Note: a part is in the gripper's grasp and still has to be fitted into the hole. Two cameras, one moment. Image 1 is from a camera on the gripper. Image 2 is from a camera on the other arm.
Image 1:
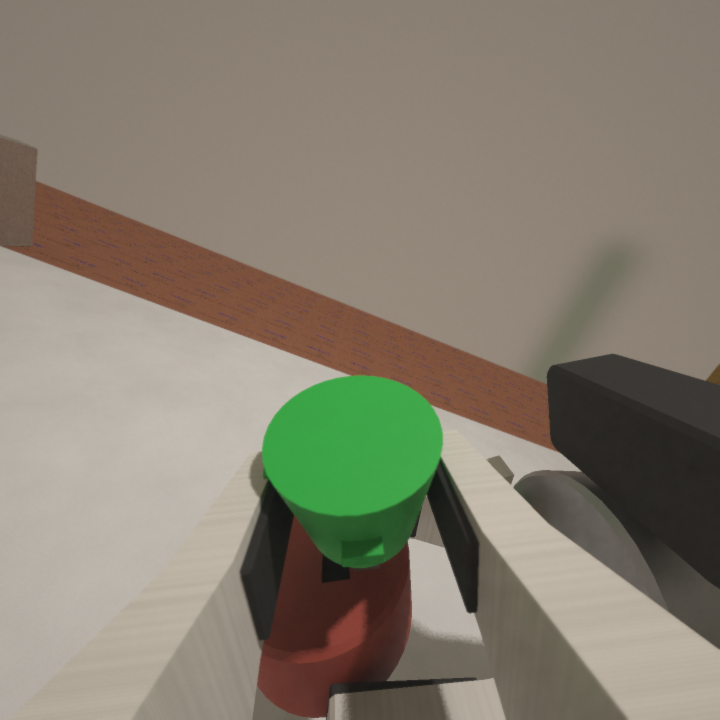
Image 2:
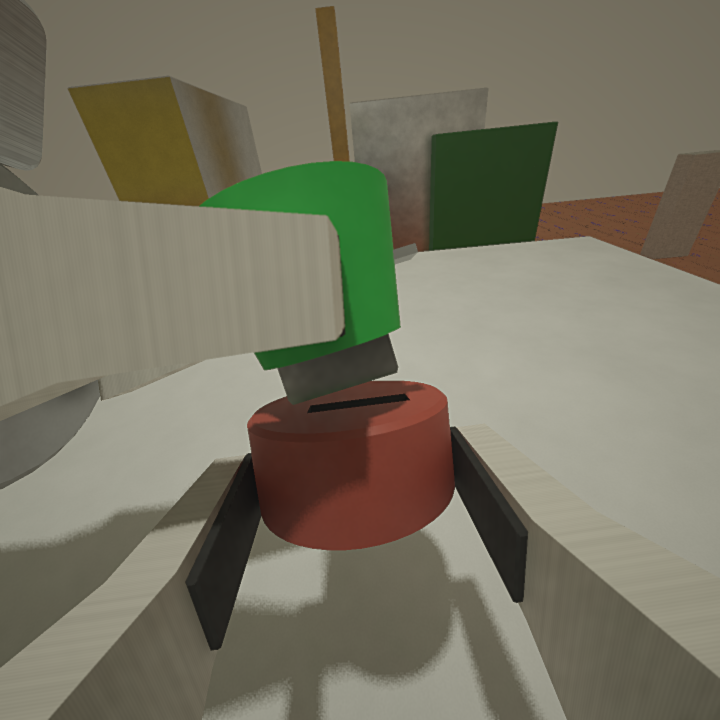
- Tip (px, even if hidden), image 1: (363, 525)
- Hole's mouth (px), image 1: (335, 538)
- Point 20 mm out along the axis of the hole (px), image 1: (326, 482)
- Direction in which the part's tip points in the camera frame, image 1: [0.06, 0.85, 0.52]
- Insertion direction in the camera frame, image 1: [0.08, 0.93, 0.35]
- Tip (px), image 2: (345, 385)
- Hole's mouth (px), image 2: (358, 402)
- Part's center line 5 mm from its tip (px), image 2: (338, 363)
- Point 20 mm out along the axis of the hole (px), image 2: (348, 319)
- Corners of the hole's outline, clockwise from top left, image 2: (310, 405), (405, 393), (410, 400), (306, 413)
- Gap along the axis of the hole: 6.1 mm
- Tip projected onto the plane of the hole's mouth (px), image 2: (349, 413)
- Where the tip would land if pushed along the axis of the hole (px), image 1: (365, 542)

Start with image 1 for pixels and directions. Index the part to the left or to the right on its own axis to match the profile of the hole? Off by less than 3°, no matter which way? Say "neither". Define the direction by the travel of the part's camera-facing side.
neither

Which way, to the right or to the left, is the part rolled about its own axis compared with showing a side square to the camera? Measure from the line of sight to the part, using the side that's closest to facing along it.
Left

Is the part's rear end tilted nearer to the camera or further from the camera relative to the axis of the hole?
Nearer

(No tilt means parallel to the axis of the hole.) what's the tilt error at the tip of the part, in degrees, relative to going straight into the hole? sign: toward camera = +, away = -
-10°

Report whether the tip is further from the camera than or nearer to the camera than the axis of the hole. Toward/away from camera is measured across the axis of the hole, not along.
Nearer

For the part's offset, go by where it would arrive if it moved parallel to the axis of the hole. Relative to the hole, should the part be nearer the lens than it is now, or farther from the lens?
Farther

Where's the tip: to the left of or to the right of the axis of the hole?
Right

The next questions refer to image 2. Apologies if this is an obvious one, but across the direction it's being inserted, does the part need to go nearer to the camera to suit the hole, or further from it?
further

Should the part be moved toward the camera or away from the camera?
away from the camera
